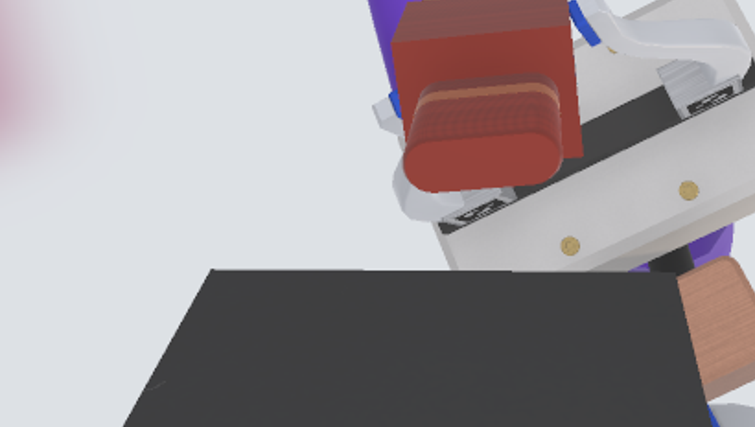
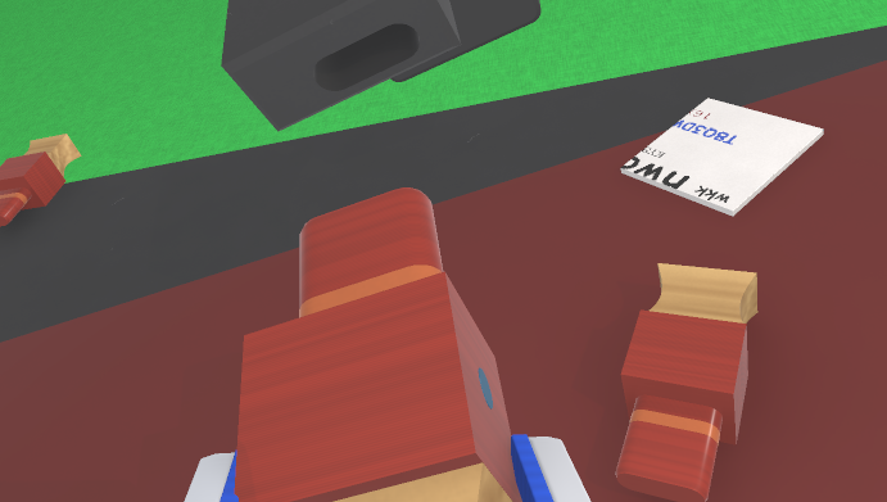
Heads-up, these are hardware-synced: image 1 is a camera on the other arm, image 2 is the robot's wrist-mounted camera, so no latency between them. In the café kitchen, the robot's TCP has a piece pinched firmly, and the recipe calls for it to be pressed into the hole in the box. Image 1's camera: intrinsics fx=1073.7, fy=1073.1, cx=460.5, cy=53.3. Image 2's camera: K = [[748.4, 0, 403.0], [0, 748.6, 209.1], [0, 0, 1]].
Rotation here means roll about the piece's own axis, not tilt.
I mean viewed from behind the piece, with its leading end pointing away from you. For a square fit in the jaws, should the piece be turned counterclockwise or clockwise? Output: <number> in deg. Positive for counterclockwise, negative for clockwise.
-21.6
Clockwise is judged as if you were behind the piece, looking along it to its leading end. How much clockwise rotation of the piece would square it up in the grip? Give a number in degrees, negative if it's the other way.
21.6
